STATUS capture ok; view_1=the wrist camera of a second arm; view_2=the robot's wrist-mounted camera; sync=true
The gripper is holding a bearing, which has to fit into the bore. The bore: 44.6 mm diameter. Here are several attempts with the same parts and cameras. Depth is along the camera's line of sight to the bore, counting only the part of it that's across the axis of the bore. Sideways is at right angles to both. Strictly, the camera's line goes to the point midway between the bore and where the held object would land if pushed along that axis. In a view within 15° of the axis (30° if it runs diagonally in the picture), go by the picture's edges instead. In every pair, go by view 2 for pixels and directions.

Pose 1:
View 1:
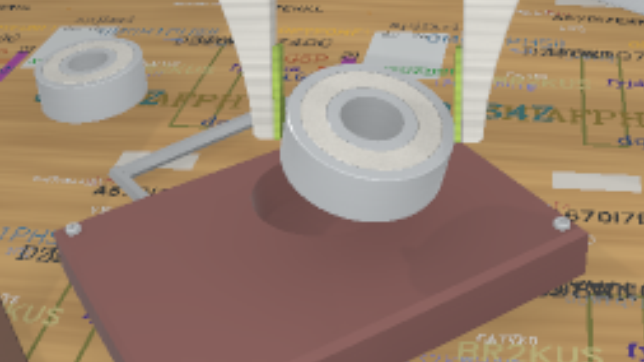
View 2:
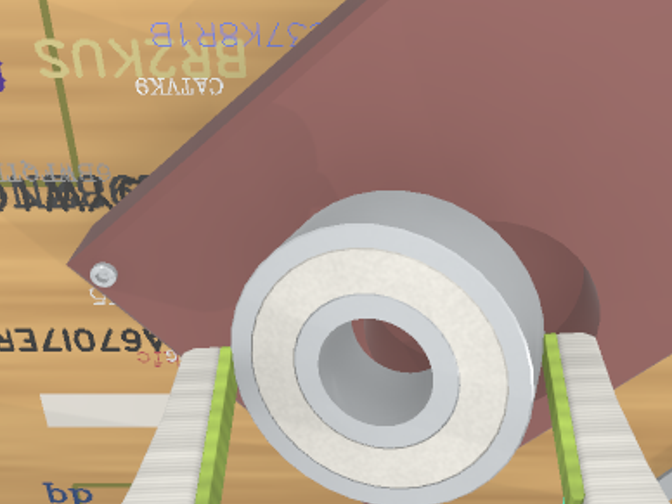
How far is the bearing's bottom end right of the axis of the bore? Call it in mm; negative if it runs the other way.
-13.6

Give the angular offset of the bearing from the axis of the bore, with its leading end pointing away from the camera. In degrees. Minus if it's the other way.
11.1

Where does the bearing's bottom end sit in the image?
(402, 324)

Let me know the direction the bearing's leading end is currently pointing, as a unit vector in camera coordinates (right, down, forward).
[0.26, -0.28, 0.92]

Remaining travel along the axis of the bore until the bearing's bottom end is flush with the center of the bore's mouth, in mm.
21.4 mm

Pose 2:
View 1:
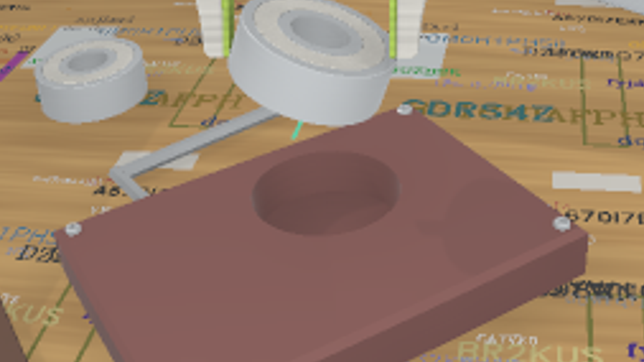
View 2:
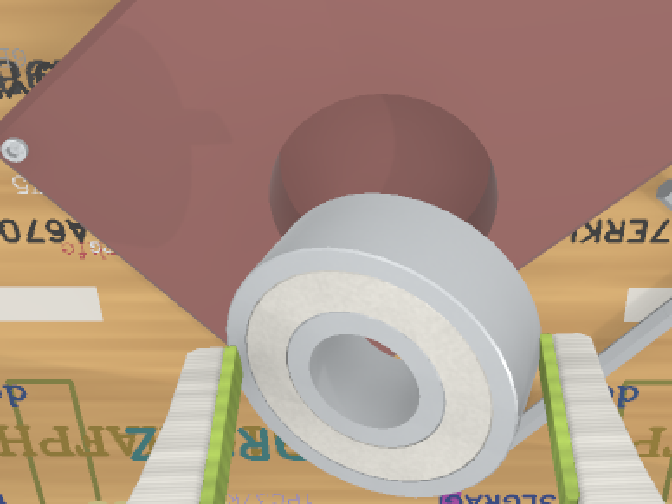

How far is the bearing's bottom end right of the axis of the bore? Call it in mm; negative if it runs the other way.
3.4

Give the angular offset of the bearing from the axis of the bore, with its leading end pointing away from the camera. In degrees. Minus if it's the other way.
-2.3

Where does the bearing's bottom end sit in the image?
(400, 318)

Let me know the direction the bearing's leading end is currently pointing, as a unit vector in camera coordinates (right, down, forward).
[0.35, -0.46, 0.82]

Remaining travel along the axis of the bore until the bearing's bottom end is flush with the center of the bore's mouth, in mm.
36.5 mm

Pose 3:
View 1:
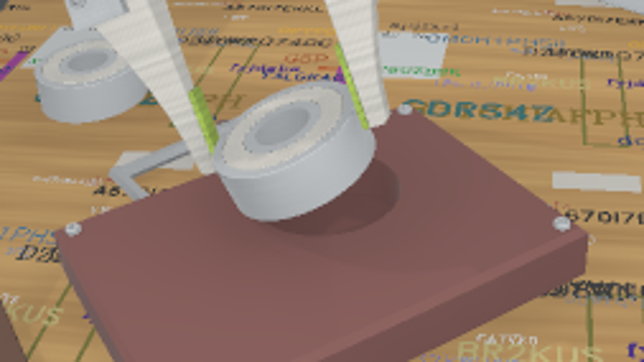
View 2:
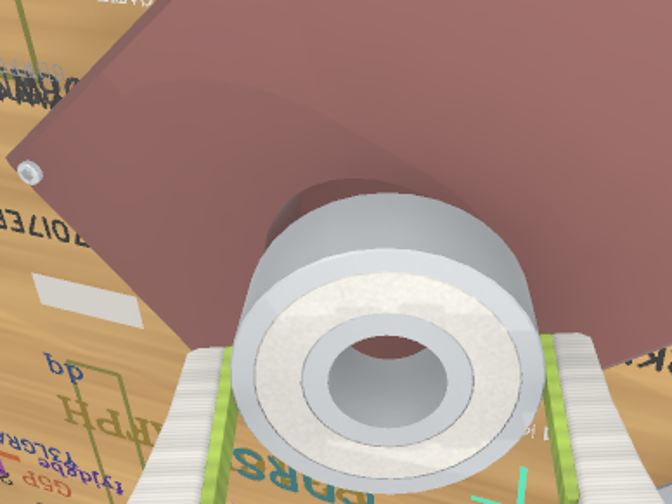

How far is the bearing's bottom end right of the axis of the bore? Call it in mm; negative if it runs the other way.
3.0

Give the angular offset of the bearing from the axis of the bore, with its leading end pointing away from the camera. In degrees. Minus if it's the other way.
11.7

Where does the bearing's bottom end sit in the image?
(389, 317)

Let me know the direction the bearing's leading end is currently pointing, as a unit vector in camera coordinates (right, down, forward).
[0.01, -0.46, 0.89]

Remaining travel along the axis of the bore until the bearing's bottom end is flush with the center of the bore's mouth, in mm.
10.0 mm

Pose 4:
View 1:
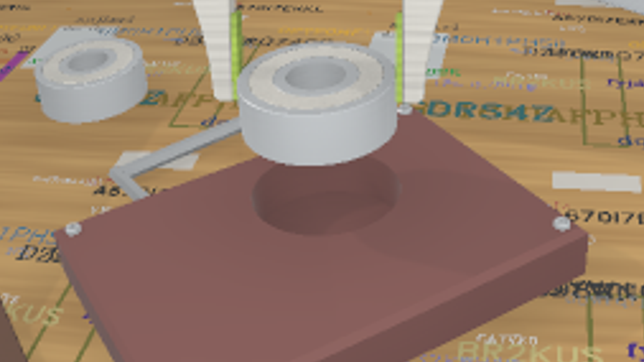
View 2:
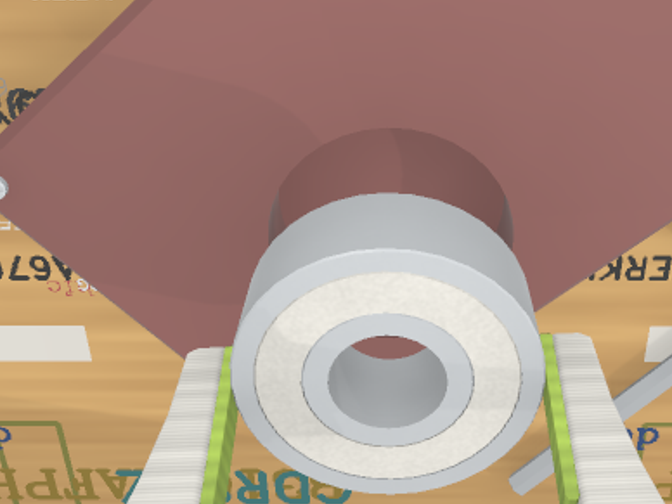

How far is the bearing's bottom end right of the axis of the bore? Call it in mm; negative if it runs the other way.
0.0

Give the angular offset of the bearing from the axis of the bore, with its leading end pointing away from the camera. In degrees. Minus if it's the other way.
0.0

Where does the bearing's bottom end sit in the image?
(389, 317)

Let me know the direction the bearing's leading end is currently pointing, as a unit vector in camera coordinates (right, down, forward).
[0.01, -0.46, 0.89]

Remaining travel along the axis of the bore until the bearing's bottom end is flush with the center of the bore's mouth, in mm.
22.9 mm

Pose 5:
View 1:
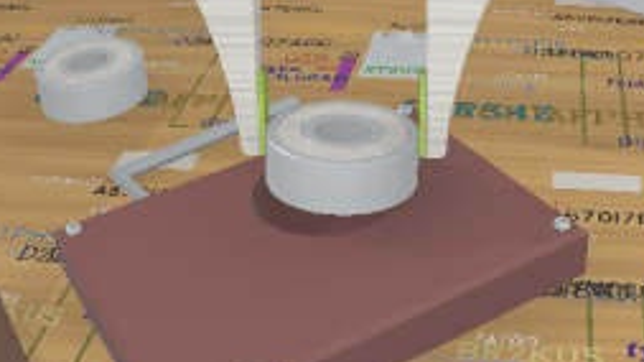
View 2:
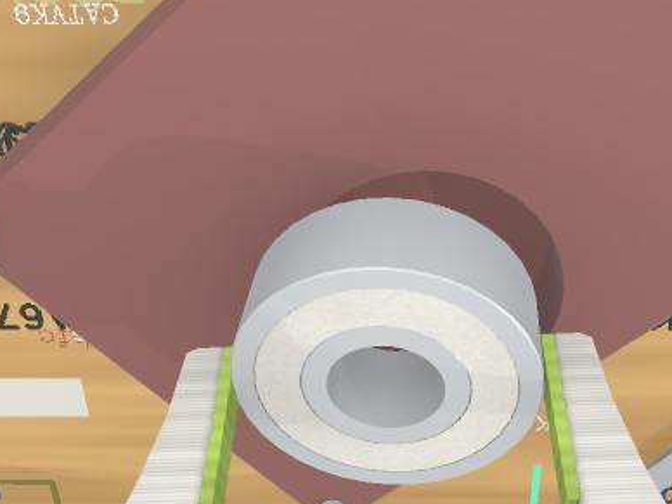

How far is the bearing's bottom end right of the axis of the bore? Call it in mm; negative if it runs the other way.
-5.1

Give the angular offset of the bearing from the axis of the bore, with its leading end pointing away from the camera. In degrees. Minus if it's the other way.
-6.8

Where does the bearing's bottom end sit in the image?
(393, 313)

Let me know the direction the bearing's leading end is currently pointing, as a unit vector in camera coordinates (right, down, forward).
[0.07, -0.56, 0.82]

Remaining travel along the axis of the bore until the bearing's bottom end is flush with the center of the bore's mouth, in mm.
4.7 mm
